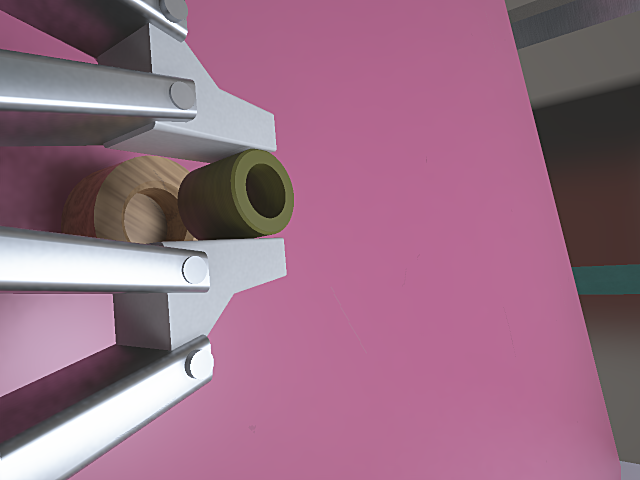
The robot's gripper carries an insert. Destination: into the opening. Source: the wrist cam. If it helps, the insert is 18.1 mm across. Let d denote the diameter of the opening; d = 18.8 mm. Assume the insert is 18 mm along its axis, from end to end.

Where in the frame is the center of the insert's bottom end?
(211, 206)
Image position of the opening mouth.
(161, 221)
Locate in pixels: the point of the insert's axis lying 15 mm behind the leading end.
(257, 193)
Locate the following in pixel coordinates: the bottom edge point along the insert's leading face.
(221, 244)
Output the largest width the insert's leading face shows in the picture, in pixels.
80 px
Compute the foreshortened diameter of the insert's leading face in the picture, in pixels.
61 px
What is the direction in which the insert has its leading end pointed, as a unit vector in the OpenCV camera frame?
[-0.79, 0.15, 0.60]
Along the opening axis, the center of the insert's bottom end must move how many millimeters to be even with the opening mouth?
24.3 mm
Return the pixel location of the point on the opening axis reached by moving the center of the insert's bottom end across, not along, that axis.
(221, 210)
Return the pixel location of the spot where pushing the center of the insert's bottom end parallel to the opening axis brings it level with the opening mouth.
(151, 218)
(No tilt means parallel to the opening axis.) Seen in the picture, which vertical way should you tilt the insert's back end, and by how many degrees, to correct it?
Down, 3°
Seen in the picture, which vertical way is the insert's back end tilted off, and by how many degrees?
Up, 3°
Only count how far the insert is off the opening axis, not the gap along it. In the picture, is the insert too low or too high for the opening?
It's too high in the picture.
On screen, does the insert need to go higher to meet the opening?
No
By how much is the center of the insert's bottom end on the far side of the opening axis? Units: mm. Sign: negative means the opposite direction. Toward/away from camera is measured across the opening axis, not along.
-2.5
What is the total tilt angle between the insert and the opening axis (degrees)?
3 degrees
